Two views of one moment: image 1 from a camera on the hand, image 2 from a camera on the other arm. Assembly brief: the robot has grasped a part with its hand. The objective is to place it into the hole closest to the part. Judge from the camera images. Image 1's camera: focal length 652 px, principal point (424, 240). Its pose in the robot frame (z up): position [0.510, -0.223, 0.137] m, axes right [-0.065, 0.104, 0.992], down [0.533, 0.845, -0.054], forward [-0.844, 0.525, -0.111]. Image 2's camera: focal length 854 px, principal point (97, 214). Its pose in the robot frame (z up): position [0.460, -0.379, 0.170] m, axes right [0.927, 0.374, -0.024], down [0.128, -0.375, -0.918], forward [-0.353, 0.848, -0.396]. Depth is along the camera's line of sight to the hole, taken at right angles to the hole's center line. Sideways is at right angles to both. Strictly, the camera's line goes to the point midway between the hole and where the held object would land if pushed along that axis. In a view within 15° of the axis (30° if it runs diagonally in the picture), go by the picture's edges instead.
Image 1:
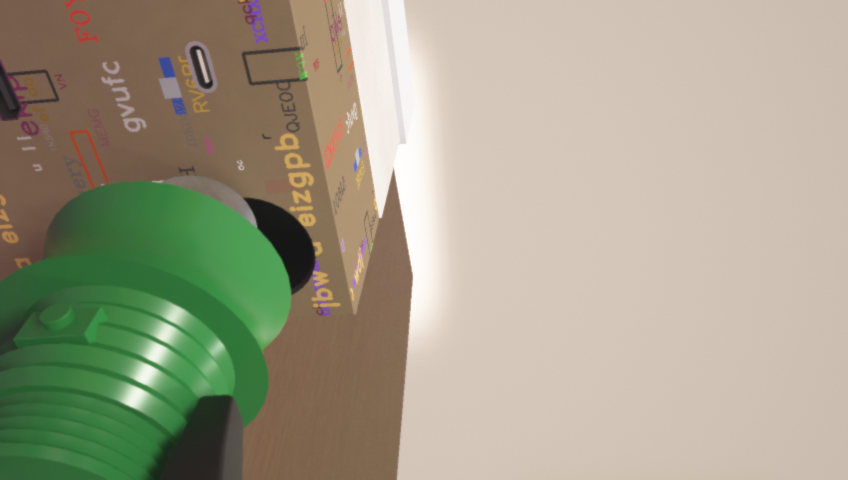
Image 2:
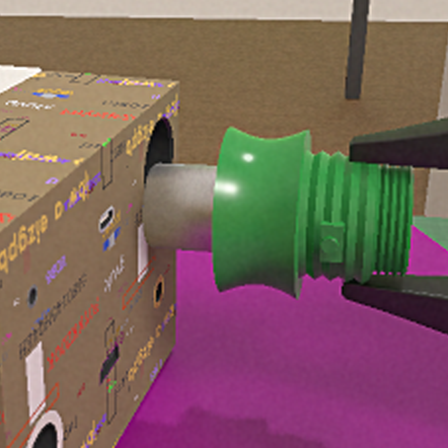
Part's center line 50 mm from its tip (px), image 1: (116, 389)
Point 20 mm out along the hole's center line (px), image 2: (222, 171)
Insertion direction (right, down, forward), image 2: [-0.93, -0.13, 0.35]
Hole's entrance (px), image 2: (159, 164)
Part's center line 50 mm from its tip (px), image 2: (323, 215)
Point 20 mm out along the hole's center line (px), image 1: (227, 303)
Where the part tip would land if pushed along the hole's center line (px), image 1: (204, 218)
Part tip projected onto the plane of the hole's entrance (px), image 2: (149, 204)
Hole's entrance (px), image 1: (254, 251)
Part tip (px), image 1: (202, 221)
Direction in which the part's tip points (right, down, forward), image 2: [-0.95, -0.06, 0.30]

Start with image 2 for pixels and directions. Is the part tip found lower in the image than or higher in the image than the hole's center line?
Lower
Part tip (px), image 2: (152, 205)

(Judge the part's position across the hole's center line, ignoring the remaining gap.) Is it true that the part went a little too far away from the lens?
No

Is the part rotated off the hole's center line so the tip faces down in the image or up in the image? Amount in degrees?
Down, 4°

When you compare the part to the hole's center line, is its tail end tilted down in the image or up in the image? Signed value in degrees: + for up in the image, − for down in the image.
4

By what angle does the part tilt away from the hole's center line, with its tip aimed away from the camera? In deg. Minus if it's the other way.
-3

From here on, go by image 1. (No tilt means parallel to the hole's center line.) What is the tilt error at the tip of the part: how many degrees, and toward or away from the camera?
2° toward the camera

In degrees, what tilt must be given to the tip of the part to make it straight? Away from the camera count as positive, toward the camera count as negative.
+2°

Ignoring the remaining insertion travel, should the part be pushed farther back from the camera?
Yes.

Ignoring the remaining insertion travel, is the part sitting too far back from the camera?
No.
